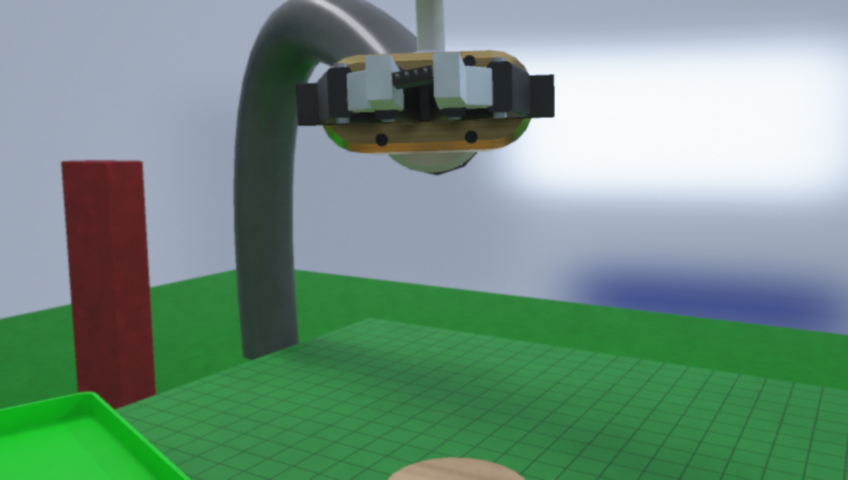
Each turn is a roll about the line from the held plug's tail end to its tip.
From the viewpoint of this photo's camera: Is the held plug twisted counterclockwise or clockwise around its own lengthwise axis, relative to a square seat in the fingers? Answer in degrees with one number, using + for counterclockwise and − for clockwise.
9
